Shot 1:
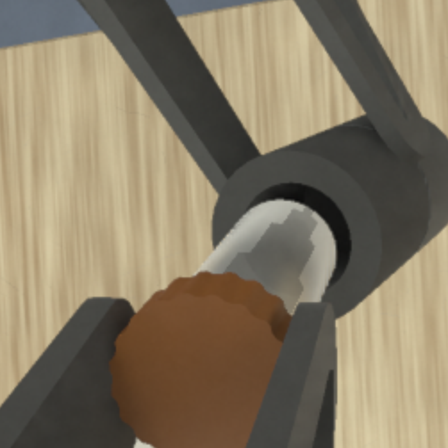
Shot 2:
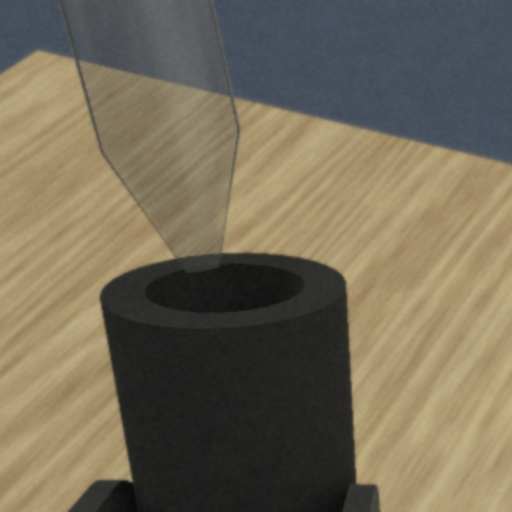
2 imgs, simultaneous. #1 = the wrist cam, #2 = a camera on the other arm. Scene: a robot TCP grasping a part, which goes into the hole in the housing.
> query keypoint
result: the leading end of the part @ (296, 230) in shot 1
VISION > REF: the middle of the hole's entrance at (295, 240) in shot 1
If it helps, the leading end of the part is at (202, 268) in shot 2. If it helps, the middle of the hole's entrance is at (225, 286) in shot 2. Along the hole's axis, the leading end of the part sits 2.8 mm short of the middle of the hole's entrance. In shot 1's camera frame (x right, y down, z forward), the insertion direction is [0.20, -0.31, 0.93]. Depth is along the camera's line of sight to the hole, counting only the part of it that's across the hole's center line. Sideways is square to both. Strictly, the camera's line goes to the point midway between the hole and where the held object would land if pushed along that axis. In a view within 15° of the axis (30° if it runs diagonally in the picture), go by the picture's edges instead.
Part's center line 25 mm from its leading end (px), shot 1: (274, 266)
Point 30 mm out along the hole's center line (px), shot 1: (231, 279)
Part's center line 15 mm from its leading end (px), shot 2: (173, 148)
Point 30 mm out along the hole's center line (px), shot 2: (197, 40)
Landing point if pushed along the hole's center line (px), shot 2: (205, 289)
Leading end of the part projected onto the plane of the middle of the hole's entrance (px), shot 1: (301, 227)
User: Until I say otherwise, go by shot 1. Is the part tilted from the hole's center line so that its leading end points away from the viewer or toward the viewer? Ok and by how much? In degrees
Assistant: 9.0 degrees away
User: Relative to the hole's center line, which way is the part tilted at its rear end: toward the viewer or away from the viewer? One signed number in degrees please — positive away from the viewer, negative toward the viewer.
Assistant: -9.0
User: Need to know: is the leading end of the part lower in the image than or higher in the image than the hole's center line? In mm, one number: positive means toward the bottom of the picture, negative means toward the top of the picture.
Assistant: -1
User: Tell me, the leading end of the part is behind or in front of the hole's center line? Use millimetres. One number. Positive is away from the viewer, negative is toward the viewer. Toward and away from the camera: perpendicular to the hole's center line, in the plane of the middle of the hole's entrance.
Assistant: -2
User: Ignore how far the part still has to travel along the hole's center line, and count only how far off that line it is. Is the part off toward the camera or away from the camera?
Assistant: toward the camera
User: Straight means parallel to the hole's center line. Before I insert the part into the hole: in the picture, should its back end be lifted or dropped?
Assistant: Lifted
